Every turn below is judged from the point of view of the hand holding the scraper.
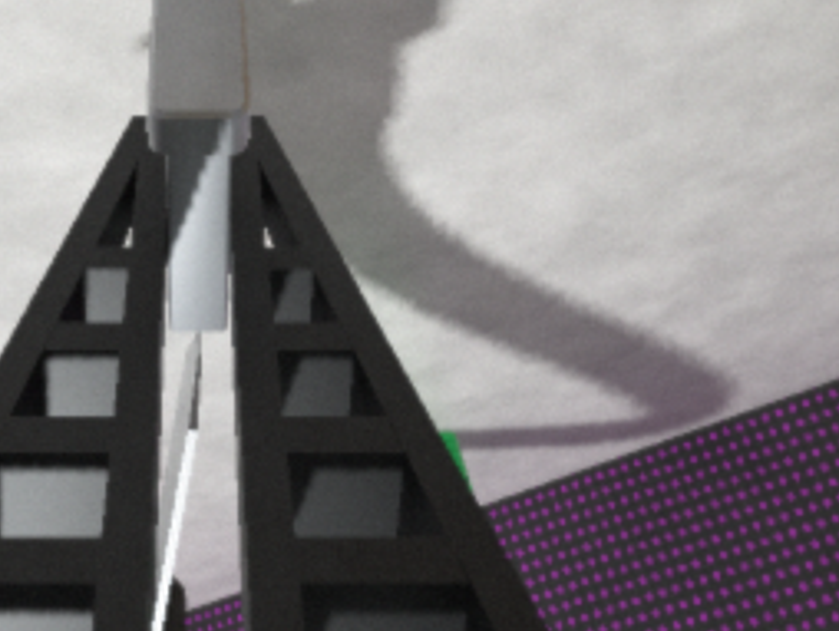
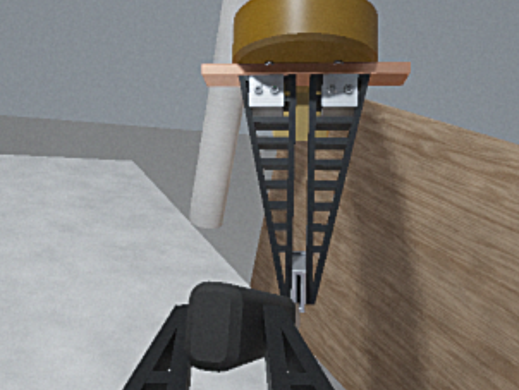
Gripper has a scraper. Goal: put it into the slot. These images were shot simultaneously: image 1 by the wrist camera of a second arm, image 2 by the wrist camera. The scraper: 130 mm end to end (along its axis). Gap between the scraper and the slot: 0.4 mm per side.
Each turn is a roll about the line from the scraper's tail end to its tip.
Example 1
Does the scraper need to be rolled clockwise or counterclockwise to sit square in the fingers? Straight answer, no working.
counterclockwise
